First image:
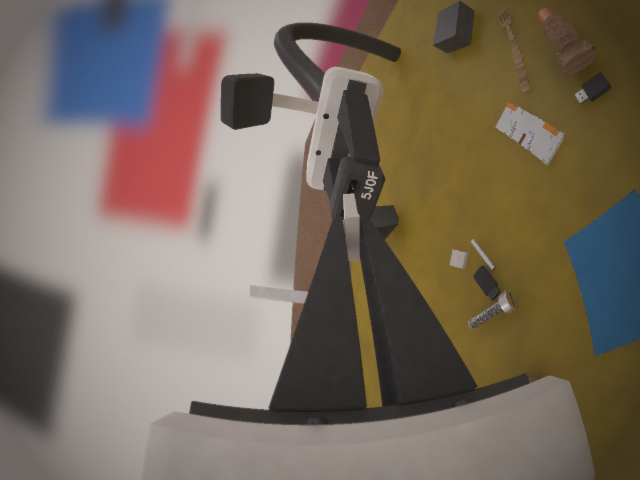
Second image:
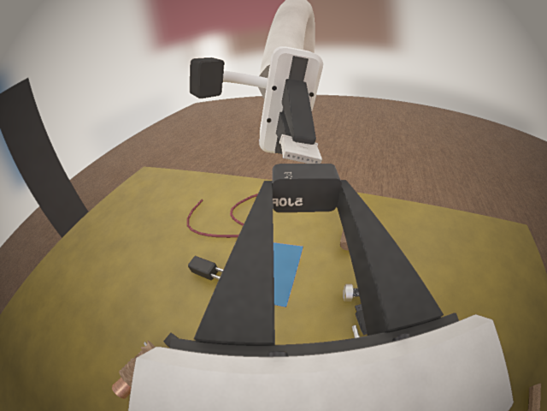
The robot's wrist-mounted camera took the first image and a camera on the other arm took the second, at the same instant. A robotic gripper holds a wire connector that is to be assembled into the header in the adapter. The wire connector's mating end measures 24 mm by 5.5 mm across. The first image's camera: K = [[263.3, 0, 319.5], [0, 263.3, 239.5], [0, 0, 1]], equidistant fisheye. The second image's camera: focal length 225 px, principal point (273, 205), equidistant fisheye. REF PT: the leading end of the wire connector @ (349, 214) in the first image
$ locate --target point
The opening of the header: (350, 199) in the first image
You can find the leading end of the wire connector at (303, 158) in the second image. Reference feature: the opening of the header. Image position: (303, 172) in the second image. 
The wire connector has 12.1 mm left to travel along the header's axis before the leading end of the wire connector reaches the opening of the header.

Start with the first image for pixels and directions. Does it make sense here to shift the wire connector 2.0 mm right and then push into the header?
Not yet. Tilt the wire connector's tail end 2° away from the camera, pivoting on its leading end. Twist it 16° clockwise, as seen from its tail end. Then make that move, and guide it straight in.

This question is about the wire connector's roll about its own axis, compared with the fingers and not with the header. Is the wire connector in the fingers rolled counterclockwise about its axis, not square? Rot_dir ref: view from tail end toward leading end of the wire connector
yes
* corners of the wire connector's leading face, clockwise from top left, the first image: (342, 193), (354, 193), (355, 232), (344, 232)
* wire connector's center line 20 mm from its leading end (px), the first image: (352, 240)
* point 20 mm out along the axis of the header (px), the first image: (355, 222)
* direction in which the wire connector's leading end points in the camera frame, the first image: [0.01, -0.65, 0.76]
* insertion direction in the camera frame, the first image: [-0.02, -0.68, 0.74]
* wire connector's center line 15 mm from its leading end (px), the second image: (299, 146)
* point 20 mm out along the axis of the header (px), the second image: (299, 154)
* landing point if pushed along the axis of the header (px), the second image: (305, 170)
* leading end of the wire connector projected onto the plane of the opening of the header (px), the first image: (347, 200)

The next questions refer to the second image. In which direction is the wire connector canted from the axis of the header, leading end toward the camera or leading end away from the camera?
away

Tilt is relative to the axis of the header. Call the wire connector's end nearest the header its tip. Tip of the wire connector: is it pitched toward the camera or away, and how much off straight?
Away, 3°
